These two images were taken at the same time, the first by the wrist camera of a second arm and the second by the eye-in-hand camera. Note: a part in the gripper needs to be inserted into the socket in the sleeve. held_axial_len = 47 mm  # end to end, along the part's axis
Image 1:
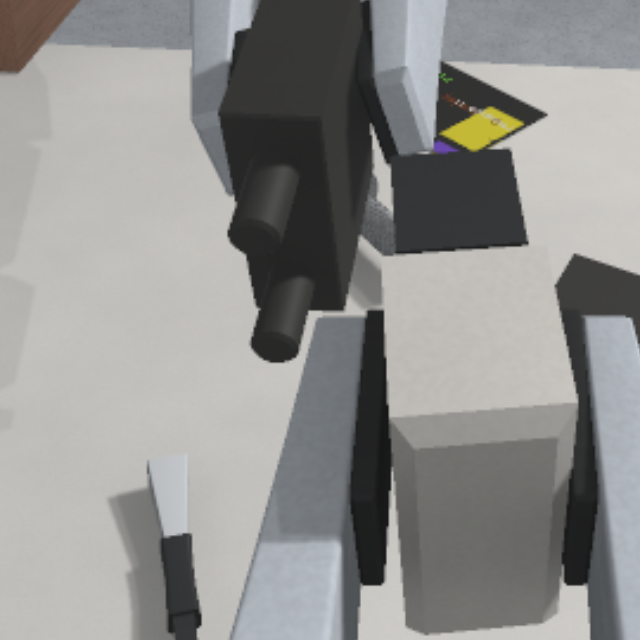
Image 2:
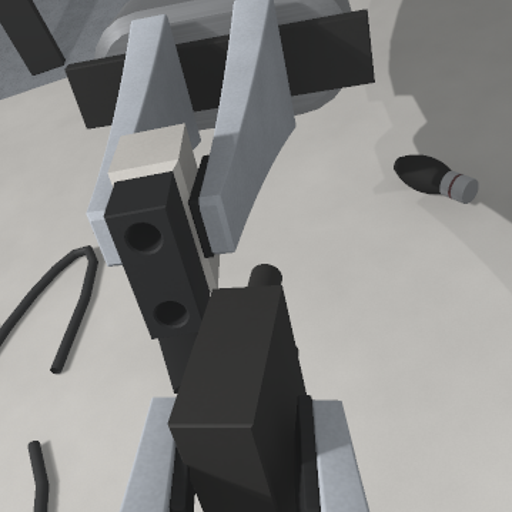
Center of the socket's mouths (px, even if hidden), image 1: (452, 257)
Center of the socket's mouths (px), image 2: (158, 278)
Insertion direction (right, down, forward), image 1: [0.10, 0.65, -0.75]
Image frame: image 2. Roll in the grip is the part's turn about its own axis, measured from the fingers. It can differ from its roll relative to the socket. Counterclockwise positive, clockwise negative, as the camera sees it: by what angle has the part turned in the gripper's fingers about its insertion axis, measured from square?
13°
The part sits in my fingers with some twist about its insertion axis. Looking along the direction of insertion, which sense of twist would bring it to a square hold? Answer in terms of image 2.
Clockwise
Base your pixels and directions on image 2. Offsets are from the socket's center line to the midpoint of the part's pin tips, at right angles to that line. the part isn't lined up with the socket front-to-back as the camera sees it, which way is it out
back, away from the camera
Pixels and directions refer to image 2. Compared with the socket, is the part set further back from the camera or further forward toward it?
Further back
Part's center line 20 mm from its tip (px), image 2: (261, 381)
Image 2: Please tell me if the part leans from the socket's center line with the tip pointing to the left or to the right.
Right
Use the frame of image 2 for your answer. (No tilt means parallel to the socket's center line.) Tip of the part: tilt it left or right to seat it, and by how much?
Left by 9°
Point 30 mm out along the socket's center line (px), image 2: (140, 377)
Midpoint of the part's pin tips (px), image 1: (264, 298)
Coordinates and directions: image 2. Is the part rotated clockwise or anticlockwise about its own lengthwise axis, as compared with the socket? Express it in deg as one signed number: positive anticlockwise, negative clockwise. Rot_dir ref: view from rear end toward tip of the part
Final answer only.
0
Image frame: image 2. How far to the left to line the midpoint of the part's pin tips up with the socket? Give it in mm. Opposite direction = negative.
25.9
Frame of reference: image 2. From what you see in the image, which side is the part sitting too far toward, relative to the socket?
The right
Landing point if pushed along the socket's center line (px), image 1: (262, 329)
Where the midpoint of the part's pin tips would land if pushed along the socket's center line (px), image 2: (275, 298)
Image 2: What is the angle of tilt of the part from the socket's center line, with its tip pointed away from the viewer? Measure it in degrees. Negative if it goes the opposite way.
-2
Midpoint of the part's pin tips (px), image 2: (276, 313)
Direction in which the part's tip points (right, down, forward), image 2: [0.18, -0.61, 0.77]
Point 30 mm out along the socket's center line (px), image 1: (434, 101)
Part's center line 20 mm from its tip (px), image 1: (293, 190)
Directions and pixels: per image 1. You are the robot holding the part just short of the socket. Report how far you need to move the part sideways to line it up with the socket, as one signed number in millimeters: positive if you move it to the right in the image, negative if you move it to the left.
+23.3 mm
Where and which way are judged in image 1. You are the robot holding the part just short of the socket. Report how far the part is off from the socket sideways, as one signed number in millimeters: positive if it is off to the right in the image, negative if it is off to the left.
-23.3 mm
